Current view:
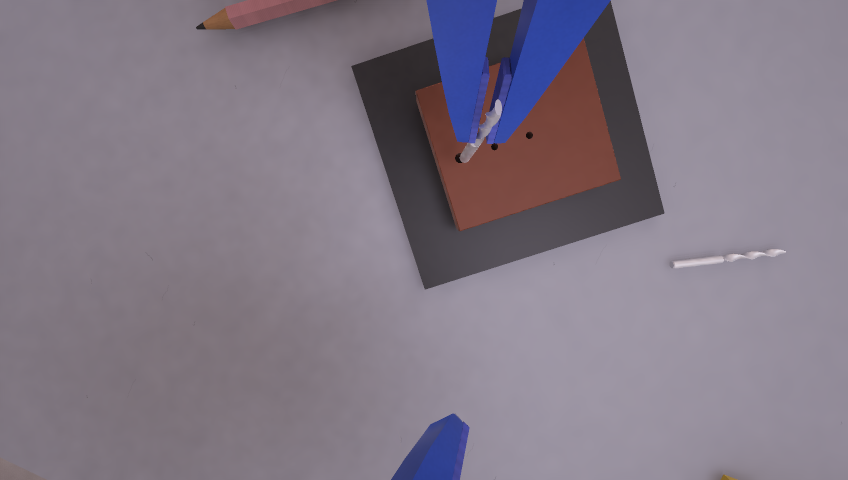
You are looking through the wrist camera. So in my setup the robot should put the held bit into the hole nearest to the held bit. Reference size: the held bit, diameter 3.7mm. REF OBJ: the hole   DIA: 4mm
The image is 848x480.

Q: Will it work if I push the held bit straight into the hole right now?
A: Not yet. Swing the held bit's tail end 2° left and 6° down in the image, pivoting on its leading end. Move the held bit 0.05 cm left and 0.12 cm up in the image. Then guide it straight in.

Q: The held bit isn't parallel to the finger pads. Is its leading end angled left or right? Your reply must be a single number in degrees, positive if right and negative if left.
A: -2
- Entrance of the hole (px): (460, 158)
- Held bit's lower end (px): (464, 158)
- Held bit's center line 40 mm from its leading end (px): (488, 121)
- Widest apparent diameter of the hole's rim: 10 px
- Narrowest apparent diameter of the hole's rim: 10 px
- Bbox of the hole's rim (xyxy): [455, 152, 465, 163]
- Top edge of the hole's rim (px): (460, 152)
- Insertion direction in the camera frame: [0.00, -0.10, 0.99]
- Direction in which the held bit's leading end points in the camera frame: [-0.04, 0.01, 1.00]

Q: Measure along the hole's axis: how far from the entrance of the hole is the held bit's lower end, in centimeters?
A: Hard to tell when looking along the axis: about 0.50 to 2.00 cm. A look from the side would help.
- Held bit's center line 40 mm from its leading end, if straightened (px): (482, 139)
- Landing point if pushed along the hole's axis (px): (461, 161)
